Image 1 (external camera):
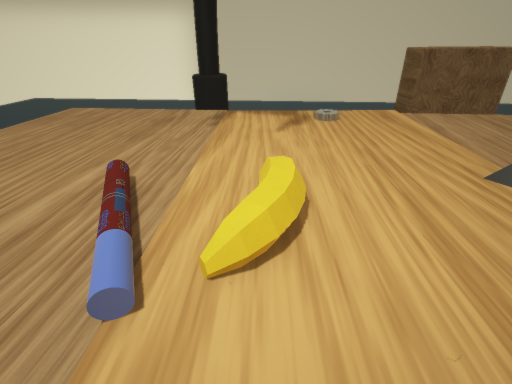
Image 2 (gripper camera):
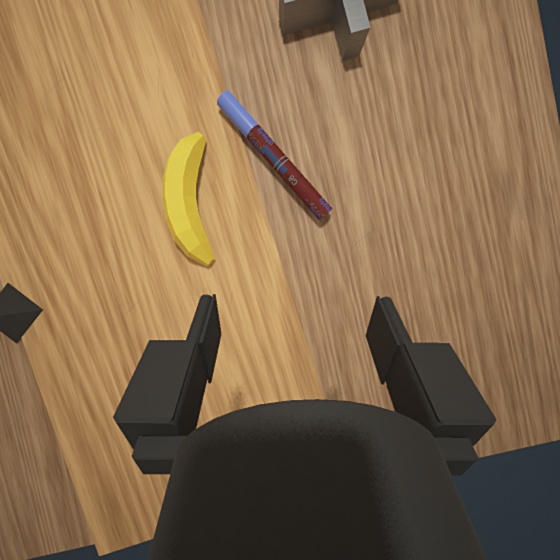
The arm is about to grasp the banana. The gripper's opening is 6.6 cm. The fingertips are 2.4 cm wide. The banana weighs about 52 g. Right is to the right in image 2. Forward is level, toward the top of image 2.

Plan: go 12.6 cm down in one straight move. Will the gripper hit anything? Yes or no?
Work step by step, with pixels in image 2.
Path of the gripper's tip: [295, 315] to [285, 293]
Height above the table: 14.9 cm to 2.3 cm
Nothing is in the way.
Answer: No
